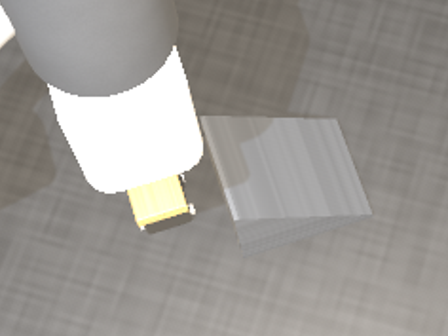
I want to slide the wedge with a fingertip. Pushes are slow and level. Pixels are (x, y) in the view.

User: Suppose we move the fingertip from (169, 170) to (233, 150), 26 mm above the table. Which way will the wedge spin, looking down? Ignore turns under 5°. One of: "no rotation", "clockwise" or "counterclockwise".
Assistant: clockwise
